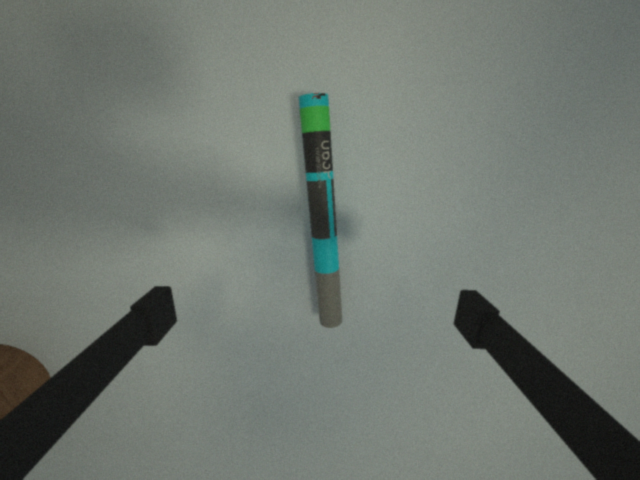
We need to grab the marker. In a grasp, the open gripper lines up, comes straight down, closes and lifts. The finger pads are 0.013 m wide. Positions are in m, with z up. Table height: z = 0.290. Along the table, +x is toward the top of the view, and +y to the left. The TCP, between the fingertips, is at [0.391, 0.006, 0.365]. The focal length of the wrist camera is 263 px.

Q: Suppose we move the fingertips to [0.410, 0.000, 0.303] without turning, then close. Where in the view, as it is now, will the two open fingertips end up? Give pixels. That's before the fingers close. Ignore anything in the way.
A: [232, 219] and [418, 221]

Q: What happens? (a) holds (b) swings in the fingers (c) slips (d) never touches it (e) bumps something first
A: c

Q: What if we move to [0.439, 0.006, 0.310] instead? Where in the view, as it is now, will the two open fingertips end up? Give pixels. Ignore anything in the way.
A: [212, 167] and [419, 171]

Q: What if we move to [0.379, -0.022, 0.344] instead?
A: [259, 301] and [486, 303]

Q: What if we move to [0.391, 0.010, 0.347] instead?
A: [186, 282] and [427, 285]
